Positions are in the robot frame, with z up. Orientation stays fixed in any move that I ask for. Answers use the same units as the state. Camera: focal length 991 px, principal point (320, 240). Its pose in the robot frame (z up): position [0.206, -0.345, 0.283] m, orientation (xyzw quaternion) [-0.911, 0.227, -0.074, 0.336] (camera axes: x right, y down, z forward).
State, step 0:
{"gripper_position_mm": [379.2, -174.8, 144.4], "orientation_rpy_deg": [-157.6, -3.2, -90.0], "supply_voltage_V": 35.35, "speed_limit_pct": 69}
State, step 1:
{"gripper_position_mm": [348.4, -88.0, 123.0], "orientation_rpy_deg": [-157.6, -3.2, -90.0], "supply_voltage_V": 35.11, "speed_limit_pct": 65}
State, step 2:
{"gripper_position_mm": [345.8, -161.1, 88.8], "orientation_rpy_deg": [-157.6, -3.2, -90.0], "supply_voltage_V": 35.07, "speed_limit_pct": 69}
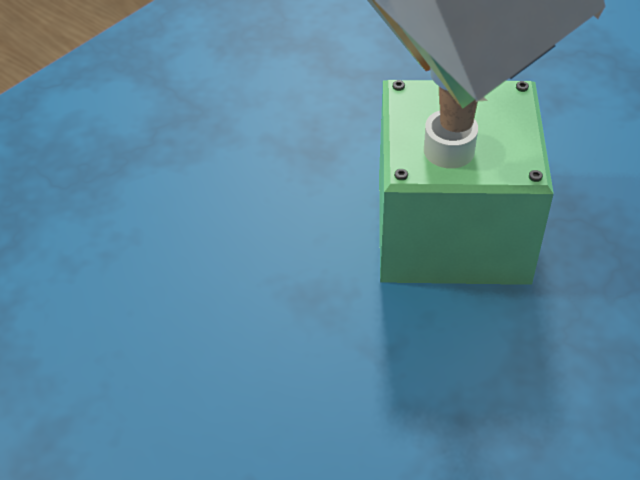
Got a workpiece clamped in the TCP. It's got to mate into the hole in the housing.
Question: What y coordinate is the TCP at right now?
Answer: -161.1 mm

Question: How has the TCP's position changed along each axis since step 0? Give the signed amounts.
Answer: [-33.4, 13.7, -55.6]

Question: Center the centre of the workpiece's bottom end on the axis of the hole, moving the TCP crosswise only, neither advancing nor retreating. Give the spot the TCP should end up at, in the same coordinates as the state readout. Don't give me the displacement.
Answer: [349.8, -153.5, 88.8]
